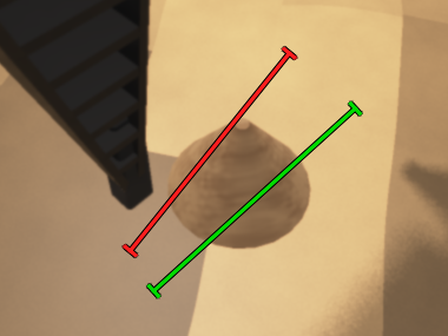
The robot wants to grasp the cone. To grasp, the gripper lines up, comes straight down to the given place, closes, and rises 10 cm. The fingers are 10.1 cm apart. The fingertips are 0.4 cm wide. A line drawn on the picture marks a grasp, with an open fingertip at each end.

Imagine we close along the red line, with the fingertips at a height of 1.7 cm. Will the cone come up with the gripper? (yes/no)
no
